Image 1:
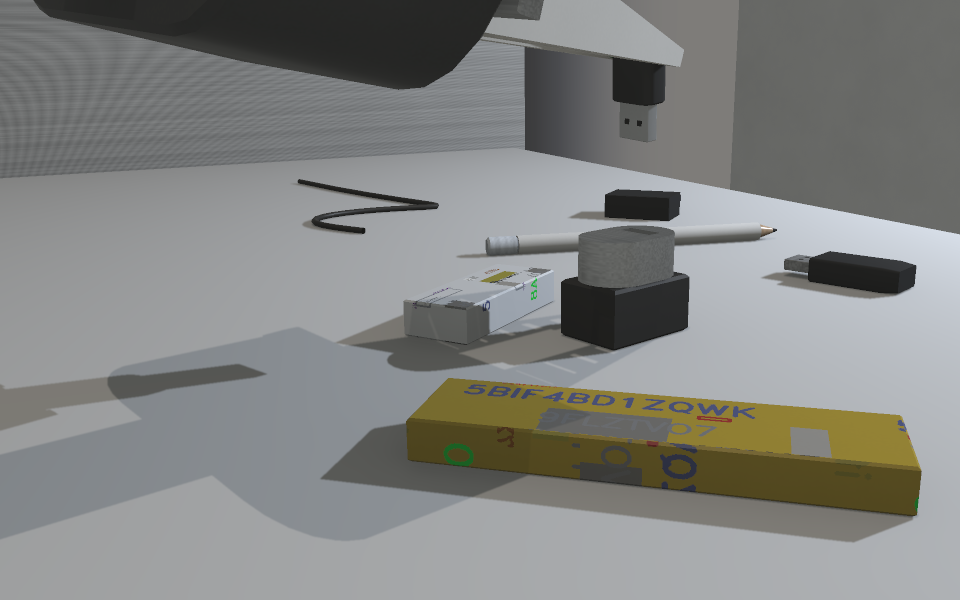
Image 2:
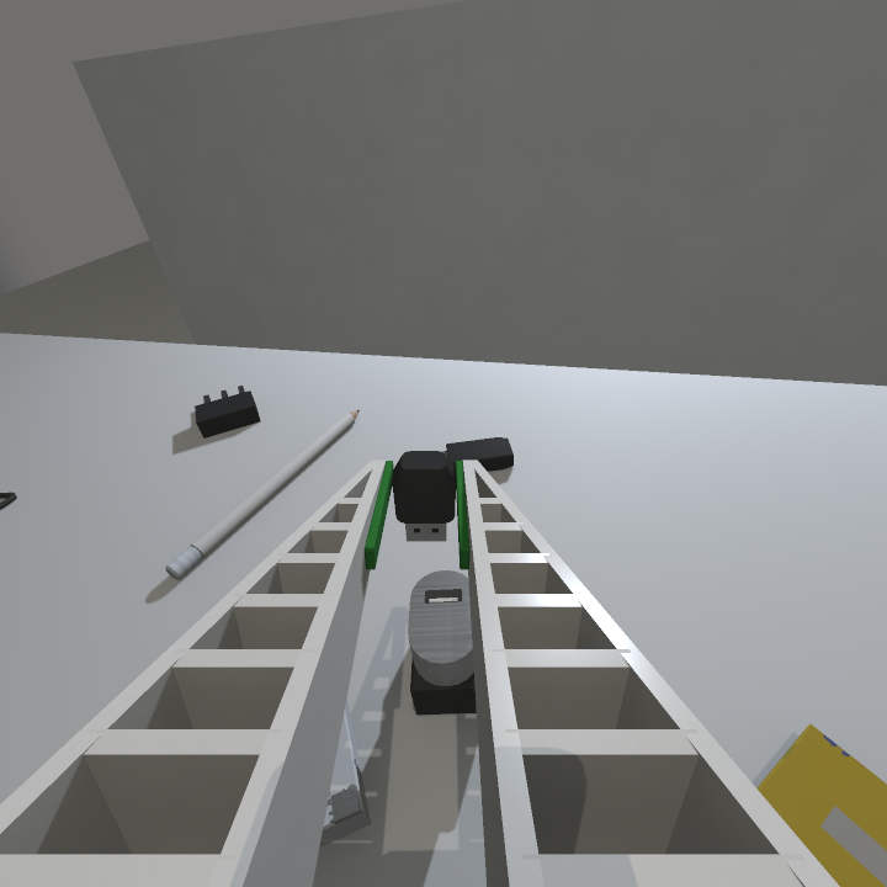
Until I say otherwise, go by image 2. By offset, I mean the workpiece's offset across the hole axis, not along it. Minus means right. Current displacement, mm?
2.4 mm

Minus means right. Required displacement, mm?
-2.4 mm

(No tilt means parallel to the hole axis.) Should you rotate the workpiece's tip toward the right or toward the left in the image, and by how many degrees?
Toward the right, 4°

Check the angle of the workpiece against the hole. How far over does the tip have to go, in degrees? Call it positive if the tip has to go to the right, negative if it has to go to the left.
+4°

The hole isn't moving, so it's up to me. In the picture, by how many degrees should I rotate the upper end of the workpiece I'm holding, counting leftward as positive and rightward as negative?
4°

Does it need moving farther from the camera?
No.

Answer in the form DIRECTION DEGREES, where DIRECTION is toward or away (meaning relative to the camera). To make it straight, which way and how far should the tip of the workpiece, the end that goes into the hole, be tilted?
toward 7
